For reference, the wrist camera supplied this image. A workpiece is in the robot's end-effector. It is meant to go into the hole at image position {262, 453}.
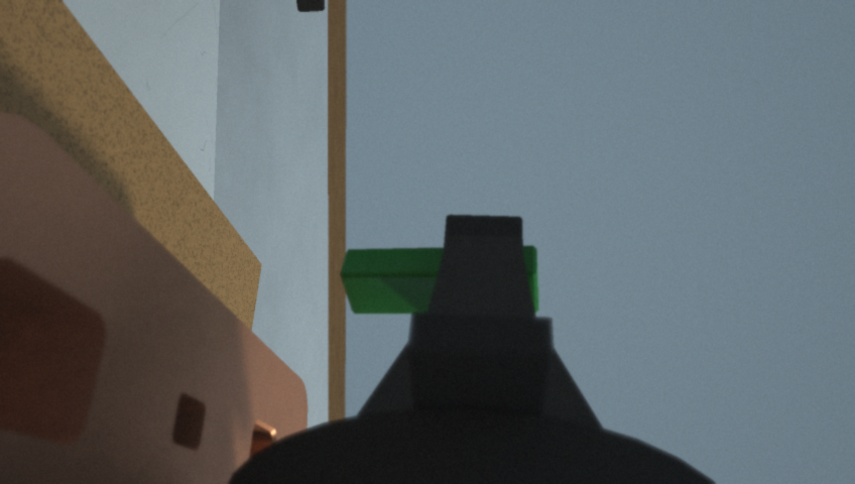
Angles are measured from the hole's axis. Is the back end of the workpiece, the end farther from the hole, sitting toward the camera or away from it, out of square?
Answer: Toward the camera
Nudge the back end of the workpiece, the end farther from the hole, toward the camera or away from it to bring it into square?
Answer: Away from it
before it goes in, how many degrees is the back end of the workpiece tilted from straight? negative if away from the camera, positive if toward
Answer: +6°
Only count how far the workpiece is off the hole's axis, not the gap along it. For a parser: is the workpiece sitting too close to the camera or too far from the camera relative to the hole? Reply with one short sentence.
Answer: It is too far from the camera.
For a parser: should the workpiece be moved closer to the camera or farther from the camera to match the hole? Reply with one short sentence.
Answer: It should be moved closer to the camera.
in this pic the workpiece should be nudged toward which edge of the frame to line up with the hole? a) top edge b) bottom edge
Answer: b
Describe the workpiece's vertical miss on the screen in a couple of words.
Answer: Too far up
